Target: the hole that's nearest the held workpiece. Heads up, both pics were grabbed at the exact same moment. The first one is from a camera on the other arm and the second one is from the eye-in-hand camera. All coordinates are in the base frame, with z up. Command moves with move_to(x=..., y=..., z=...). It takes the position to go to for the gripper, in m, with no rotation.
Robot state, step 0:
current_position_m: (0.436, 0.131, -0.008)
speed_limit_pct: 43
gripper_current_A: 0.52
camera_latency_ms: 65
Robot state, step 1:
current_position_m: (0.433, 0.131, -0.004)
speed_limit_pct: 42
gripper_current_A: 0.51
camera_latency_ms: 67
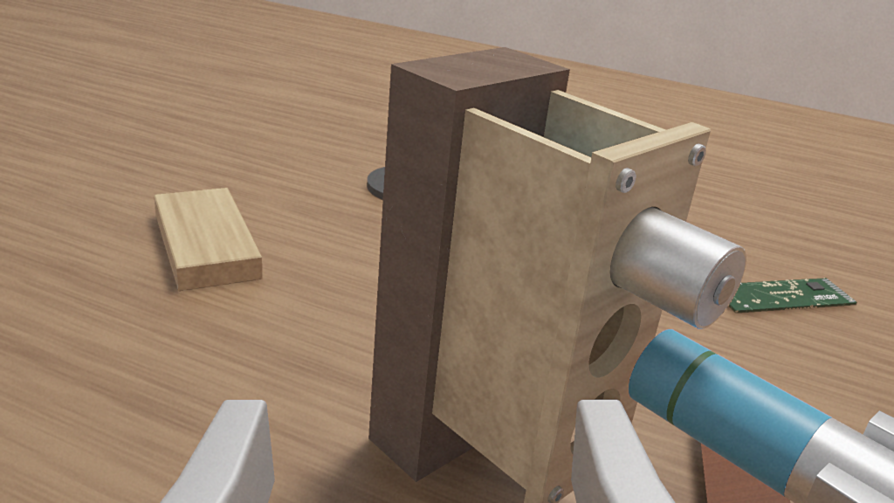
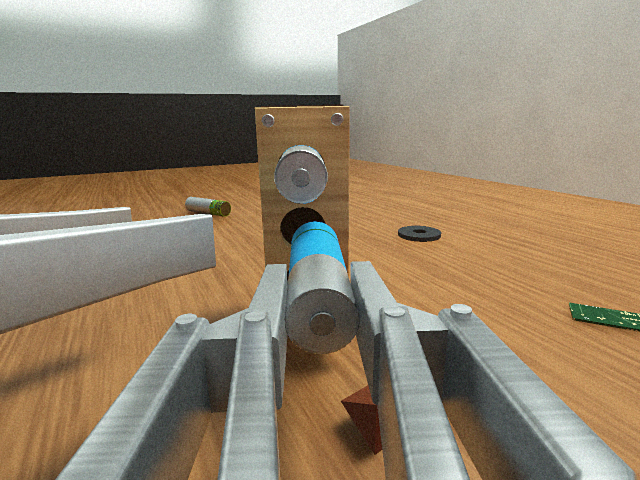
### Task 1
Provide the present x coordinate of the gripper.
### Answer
0.433 m

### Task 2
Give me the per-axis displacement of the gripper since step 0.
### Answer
(-0.003, 0.000, 0.004)
